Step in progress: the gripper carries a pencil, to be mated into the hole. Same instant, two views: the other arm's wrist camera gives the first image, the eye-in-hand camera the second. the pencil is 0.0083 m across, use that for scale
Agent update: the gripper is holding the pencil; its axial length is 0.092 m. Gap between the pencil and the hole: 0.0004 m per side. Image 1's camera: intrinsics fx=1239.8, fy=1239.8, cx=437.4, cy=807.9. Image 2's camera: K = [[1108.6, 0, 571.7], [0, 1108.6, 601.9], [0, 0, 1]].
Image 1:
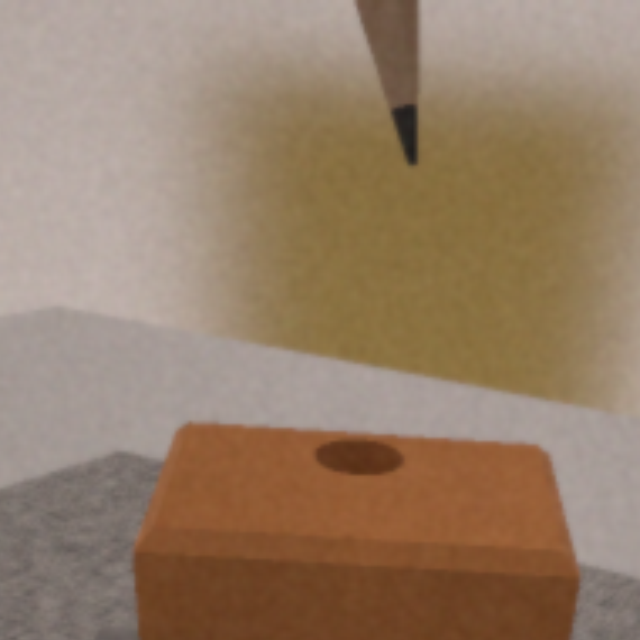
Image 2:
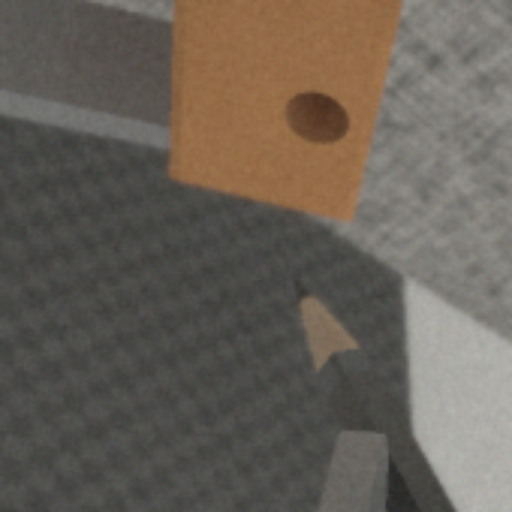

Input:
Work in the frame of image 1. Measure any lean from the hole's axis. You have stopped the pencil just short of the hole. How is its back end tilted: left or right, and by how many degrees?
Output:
Left, 13°
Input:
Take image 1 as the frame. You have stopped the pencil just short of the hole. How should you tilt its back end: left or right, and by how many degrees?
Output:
Right, 13°
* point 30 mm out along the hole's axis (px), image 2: (294, 283)
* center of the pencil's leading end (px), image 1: (412, 164)
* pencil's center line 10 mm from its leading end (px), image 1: (393, 38)
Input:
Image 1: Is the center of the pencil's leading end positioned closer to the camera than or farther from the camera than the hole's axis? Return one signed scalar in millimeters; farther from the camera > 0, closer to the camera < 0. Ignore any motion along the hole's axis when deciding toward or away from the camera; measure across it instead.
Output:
+0.5
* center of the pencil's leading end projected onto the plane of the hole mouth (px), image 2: (317, 138)
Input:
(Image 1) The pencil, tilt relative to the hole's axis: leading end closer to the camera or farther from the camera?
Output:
closer
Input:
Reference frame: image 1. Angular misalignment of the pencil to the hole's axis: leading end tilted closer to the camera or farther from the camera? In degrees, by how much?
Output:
25 degrees closer
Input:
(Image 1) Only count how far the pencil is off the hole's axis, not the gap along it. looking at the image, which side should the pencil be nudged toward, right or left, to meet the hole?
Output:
left
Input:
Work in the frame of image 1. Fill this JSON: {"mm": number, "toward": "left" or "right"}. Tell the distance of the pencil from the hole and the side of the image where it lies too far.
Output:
{"mm": 3.6, "toward": "right"}
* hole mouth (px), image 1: (359, 456)
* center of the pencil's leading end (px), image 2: (296, 282)
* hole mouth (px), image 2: (317, 118)
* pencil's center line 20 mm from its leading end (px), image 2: (352, 384)
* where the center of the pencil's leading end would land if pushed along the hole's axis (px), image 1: (395, 457)
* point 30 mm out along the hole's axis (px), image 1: (373, 120)
